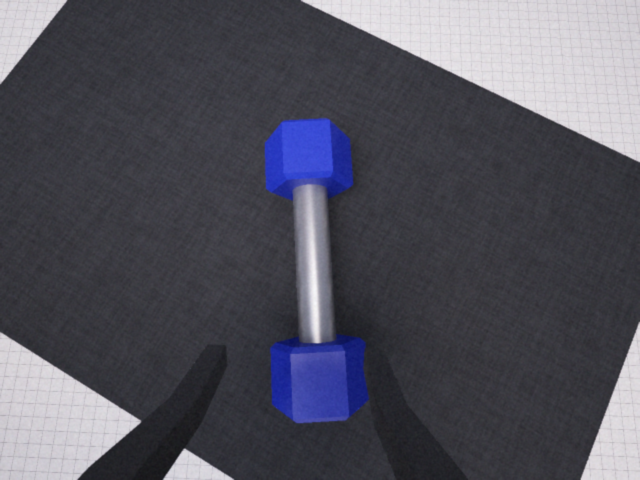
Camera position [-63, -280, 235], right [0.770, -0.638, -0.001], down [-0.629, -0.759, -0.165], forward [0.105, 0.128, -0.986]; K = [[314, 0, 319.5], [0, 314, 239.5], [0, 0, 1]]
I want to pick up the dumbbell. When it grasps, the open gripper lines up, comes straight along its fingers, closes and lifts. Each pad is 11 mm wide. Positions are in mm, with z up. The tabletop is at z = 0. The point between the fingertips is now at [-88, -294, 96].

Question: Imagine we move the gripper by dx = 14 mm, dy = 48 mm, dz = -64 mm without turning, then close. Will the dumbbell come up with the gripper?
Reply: No
